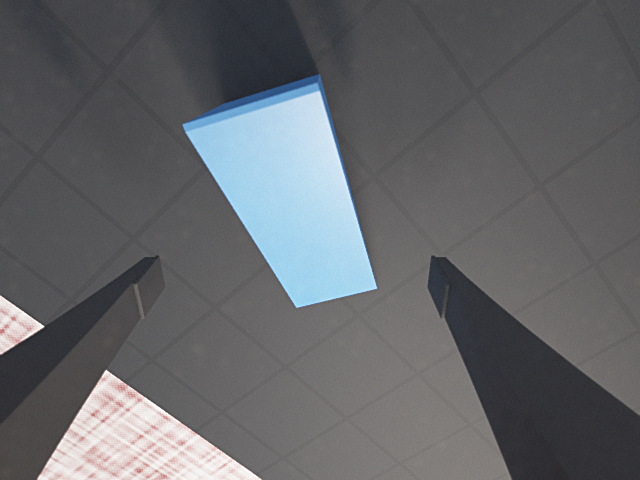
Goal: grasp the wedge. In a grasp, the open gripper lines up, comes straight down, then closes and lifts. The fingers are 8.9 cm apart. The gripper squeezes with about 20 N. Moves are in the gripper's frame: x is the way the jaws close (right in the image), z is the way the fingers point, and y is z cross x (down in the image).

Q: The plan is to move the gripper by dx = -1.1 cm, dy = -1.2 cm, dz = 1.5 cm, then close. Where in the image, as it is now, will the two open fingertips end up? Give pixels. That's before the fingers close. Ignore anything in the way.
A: (141, 222) and (390, 221)

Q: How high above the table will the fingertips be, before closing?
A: 2.0 cm

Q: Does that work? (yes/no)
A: yes
